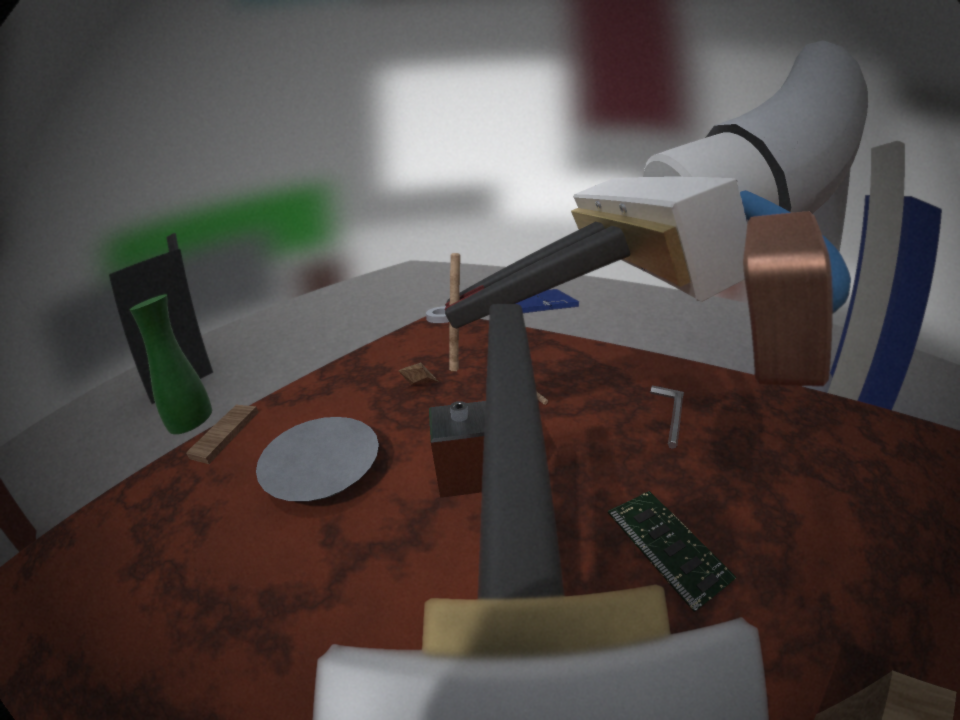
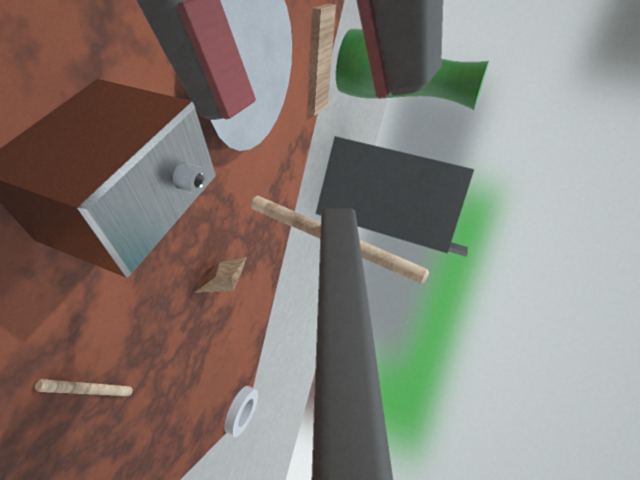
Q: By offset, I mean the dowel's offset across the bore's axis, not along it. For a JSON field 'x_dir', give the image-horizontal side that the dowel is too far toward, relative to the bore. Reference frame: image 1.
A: left

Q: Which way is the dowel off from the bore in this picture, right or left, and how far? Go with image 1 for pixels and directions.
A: Left, 1 mm

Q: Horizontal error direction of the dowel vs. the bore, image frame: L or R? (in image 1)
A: L

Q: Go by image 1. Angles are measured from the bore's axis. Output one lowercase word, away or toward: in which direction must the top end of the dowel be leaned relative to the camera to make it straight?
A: toward

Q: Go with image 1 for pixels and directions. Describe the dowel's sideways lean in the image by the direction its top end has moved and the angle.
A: Right, 5°

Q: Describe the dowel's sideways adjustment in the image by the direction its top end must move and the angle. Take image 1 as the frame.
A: Left, 5°

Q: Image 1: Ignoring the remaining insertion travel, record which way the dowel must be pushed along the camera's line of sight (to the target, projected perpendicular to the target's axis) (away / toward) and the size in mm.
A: Toward, 3 mm

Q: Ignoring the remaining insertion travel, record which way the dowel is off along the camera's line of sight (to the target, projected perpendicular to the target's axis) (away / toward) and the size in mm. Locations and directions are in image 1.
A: Away, 3 mm
